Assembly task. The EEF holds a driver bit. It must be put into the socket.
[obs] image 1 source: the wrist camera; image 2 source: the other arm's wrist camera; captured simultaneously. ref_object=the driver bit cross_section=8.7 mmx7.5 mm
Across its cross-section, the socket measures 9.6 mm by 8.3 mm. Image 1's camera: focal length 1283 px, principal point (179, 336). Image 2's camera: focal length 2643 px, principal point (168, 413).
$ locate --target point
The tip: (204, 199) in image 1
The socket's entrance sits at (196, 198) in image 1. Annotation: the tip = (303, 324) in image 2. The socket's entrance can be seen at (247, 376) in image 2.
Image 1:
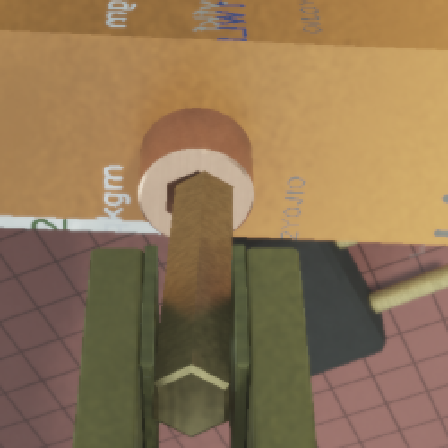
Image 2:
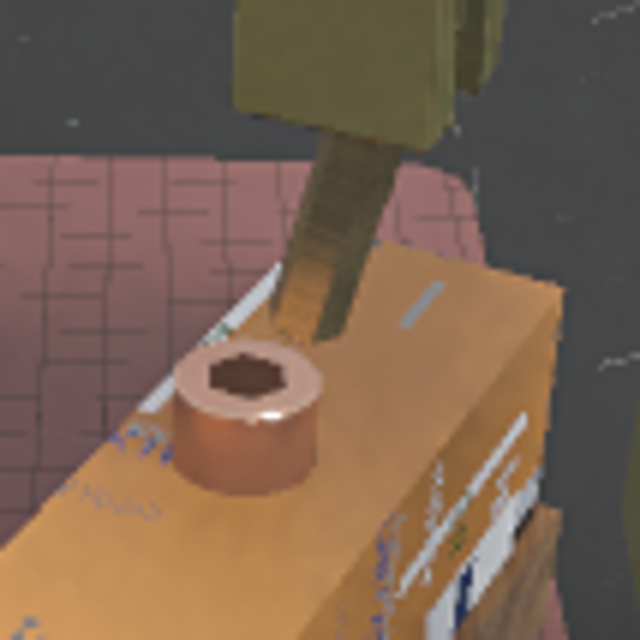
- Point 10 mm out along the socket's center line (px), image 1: (196, 243)
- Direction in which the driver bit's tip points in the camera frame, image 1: [0.04, -0.51, 0.86]
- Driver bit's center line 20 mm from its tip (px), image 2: (354, 168)
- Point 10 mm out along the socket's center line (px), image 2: (251, 298)
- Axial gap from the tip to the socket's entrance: 9.0 mm
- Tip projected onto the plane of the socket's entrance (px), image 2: (298, 395)
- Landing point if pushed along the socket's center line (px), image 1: (204, 160)
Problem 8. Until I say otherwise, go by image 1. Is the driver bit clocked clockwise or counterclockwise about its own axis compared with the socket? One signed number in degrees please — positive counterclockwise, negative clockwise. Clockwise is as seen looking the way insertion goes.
3
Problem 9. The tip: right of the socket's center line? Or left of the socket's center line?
Right
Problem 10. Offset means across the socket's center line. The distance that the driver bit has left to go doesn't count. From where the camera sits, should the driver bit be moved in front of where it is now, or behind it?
behind
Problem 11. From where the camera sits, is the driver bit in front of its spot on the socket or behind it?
in front
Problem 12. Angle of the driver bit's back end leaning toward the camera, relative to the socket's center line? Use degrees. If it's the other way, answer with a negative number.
12
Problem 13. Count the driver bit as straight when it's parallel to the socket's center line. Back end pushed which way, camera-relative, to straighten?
Away from the camera.
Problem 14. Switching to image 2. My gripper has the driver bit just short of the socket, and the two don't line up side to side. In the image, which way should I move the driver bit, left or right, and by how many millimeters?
Left, 5.7 mm
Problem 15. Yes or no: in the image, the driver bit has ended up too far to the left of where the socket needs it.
No
